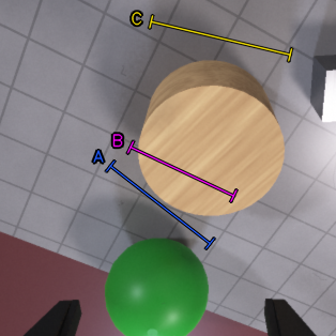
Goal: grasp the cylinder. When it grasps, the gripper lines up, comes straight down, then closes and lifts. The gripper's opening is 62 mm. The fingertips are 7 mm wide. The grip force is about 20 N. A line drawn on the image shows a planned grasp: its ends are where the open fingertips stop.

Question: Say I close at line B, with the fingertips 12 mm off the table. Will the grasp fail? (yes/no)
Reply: yes
